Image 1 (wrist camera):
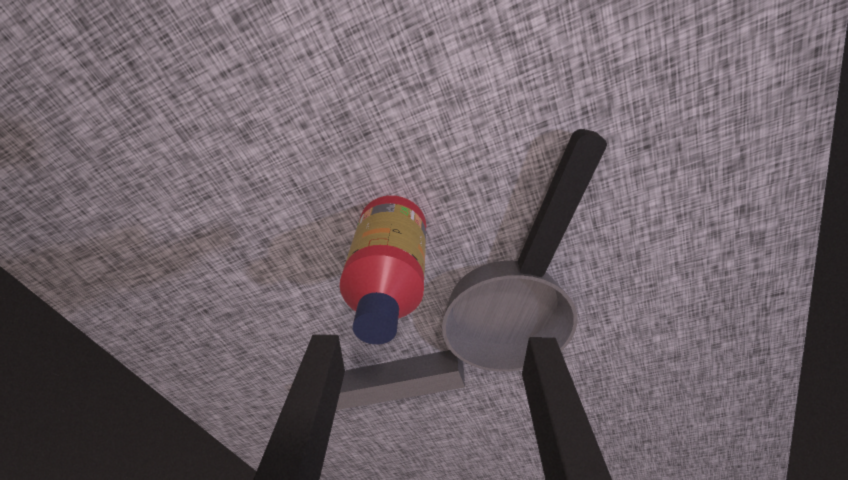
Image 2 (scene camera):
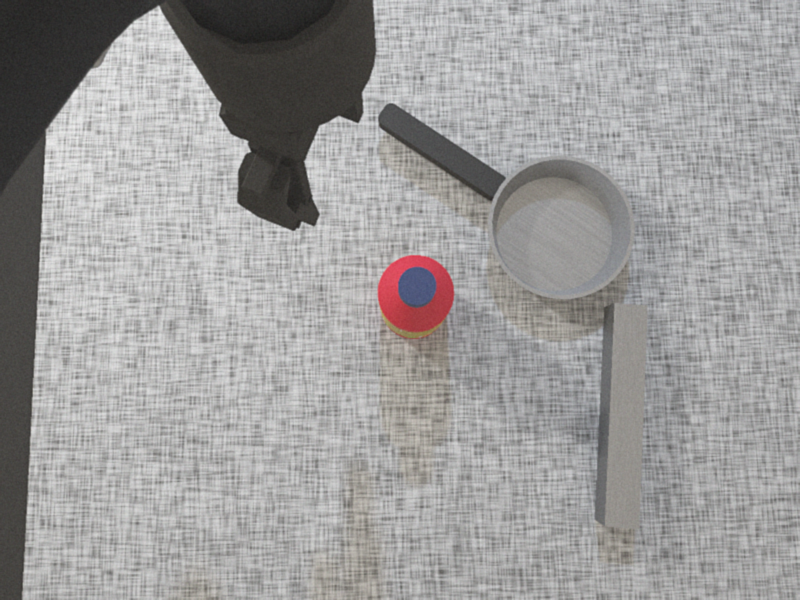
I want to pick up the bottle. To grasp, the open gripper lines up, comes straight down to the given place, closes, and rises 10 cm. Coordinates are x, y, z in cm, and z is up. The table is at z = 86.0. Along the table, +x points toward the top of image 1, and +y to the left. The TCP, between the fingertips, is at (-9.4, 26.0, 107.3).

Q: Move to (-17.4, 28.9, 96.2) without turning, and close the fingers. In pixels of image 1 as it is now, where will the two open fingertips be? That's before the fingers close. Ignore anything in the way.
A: (346, 305) and (435, 306)

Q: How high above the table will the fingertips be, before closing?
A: 10.2 cm

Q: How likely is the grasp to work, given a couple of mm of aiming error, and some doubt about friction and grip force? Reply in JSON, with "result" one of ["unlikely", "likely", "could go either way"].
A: {"result": "likely"}
